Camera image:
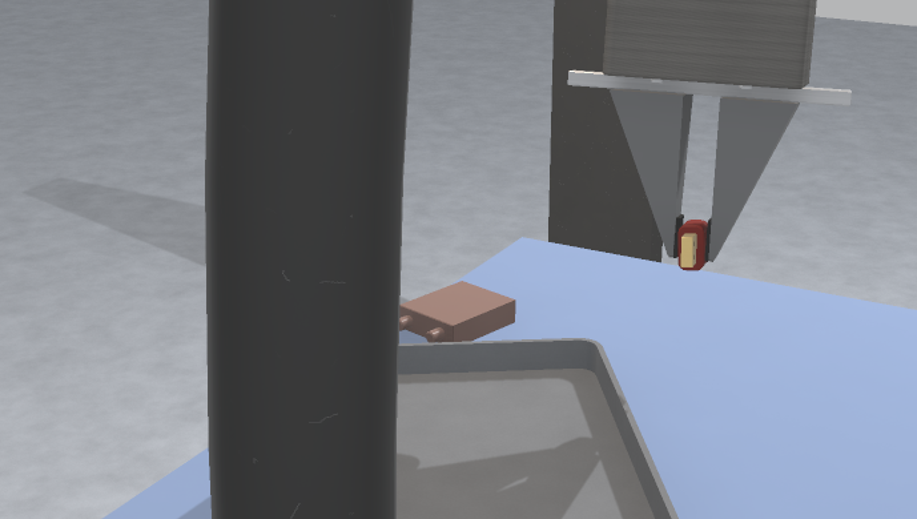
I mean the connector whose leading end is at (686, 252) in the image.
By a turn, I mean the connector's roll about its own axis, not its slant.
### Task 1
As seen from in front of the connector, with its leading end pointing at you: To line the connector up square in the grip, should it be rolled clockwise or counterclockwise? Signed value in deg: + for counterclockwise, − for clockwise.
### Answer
-4
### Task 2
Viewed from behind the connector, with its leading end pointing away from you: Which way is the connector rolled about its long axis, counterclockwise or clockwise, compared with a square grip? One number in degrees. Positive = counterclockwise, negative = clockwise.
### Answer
-4
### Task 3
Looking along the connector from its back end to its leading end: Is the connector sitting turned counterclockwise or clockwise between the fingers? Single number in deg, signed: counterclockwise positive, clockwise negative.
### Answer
-4
